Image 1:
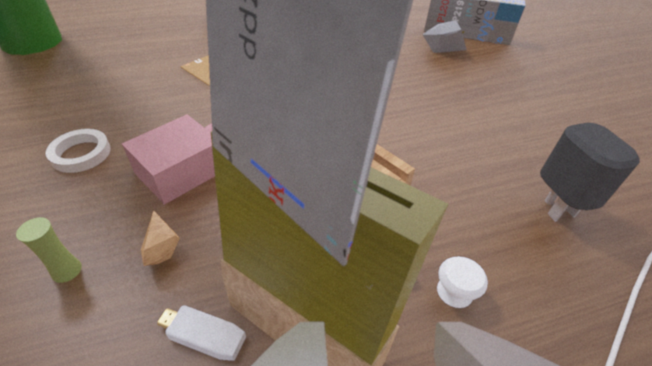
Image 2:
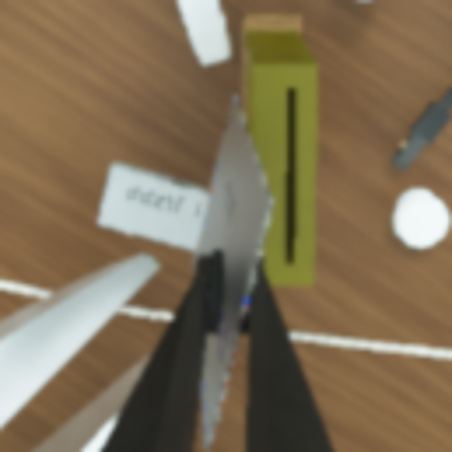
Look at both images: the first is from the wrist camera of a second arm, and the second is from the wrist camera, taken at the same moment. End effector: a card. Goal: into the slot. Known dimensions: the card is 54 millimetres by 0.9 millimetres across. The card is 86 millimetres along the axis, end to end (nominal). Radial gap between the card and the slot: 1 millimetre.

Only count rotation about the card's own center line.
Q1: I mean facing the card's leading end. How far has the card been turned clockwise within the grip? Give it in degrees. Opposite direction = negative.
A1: -14

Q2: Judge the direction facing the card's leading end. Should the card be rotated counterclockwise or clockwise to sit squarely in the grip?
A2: clockwise

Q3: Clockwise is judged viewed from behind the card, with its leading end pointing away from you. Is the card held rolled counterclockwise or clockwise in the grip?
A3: clockwise
